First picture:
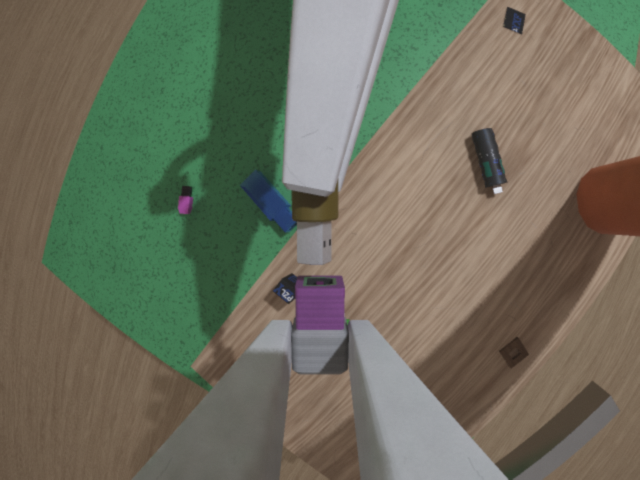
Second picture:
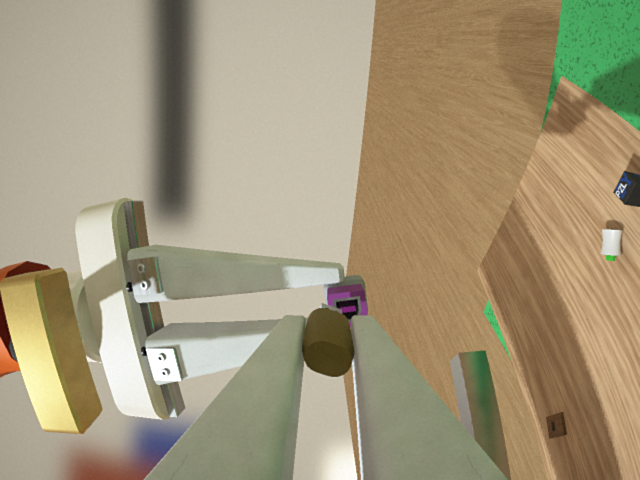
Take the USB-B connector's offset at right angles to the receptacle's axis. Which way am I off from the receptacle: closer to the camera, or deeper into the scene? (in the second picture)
Closer to the camera.
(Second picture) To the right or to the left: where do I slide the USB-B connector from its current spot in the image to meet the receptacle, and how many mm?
To the right, 7.7 mm
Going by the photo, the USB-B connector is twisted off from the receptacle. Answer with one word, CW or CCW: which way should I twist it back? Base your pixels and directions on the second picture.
CCW
